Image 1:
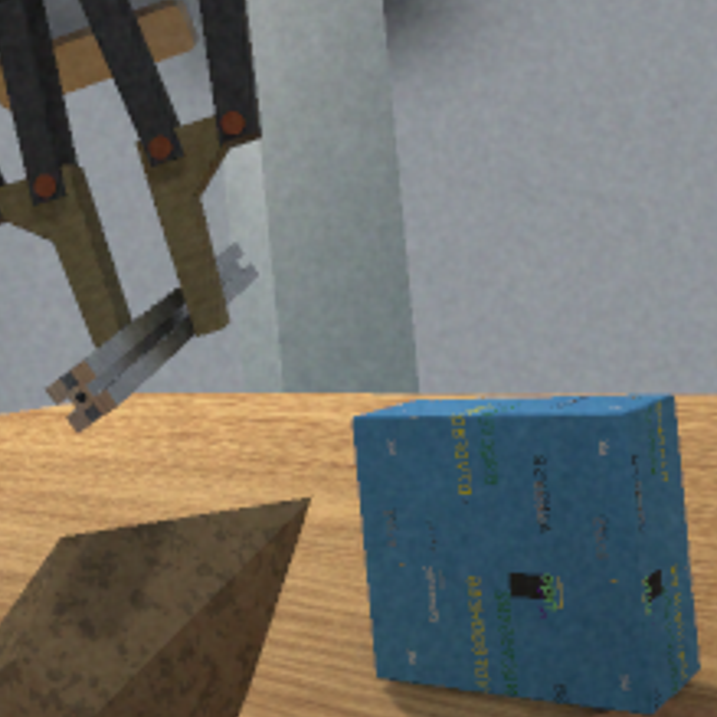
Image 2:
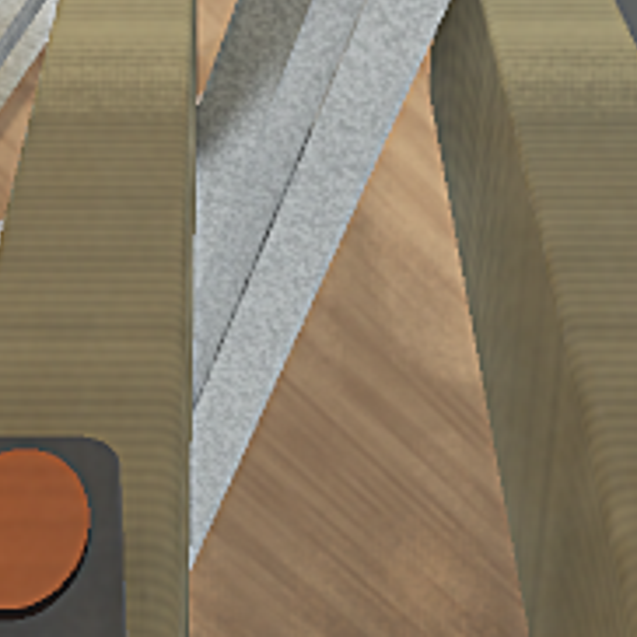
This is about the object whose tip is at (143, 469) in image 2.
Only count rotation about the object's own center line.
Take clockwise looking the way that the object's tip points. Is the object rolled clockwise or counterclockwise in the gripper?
Clockwise
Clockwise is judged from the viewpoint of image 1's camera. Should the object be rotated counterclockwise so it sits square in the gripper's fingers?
No
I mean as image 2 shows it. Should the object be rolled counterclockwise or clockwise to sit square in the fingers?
Counterclockwise
